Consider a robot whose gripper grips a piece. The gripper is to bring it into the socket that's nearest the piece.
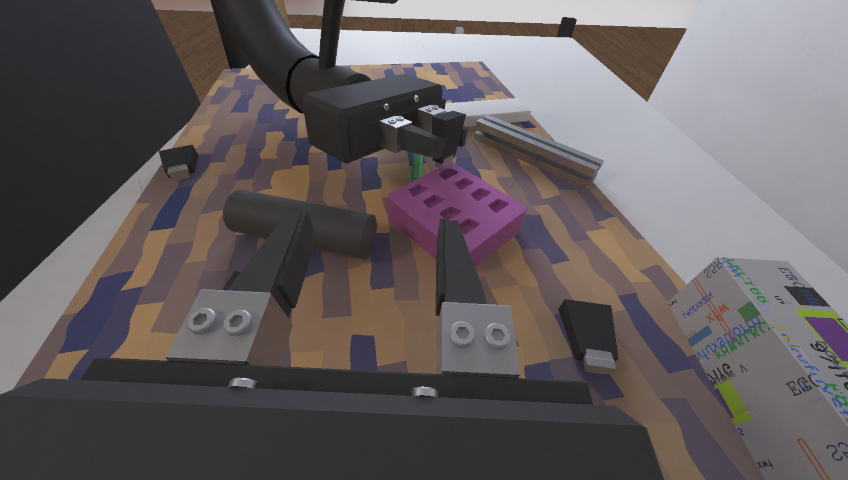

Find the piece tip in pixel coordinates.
[442, 166]
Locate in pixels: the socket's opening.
[447, 173]
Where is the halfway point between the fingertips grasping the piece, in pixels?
[453, 143]
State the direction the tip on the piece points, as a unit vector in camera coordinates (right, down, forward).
[-0.09, 0.80, 0.59]
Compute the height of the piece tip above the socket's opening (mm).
8
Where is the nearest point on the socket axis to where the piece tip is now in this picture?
[448, 164]
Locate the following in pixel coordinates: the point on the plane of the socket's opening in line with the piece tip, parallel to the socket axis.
[442, 174]
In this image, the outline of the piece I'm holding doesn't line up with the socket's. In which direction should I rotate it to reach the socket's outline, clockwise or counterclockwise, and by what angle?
Clockwise, 10°.
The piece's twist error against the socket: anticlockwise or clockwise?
The twist error is anticlockwise.
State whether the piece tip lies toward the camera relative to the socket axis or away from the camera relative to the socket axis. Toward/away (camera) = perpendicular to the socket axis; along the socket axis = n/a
toward
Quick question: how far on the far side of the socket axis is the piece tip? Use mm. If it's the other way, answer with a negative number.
-2
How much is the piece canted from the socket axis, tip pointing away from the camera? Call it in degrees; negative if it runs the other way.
-11
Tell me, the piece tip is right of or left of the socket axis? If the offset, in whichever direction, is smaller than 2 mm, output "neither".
left
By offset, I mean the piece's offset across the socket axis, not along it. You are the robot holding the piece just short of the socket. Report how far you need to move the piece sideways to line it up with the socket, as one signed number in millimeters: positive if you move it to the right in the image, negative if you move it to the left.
+4 mm
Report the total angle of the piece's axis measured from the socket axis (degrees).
11
